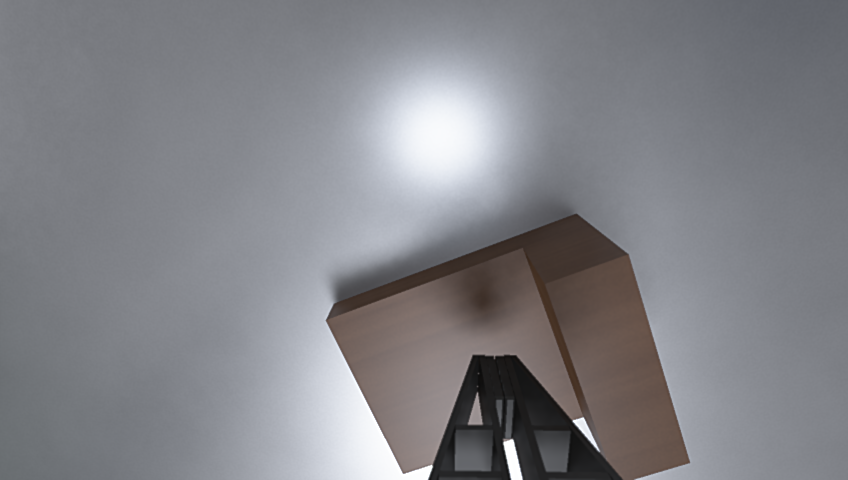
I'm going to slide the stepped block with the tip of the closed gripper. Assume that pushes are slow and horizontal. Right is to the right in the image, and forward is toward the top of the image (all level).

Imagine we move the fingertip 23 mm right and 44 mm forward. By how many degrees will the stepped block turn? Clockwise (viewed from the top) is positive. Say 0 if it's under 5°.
24

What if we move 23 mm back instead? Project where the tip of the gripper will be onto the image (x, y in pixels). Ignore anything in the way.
[490, 446]

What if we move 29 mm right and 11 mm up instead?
[620, 399]

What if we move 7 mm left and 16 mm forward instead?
[469, 319]

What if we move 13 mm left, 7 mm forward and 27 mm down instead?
[441, 308]

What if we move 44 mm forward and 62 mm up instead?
[575, 333]
